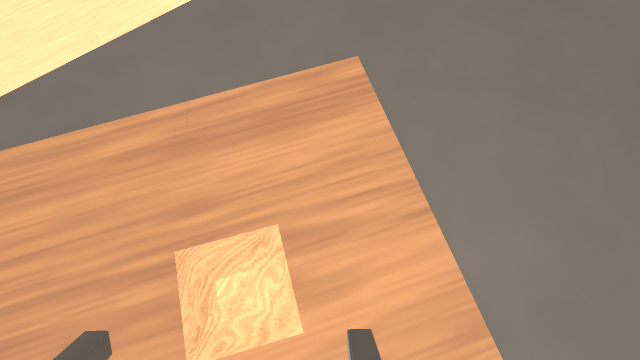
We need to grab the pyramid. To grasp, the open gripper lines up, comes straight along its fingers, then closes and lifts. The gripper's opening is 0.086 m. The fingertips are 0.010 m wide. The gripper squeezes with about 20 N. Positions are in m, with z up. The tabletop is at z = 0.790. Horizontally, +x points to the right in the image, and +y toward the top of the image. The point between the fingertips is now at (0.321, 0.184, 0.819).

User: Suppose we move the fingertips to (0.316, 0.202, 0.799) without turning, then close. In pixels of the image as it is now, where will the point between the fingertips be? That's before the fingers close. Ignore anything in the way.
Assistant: (235, 293)

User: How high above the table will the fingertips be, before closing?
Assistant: 0.009 m

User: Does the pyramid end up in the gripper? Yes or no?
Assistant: No

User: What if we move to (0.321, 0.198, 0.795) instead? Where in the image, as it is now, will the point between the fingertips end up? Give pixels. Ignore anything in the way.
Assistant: (246, 302)

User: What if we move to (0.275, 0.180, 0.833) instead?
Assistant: (72, 359)

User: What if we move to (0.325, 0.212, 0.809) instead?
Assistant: (252, 265)
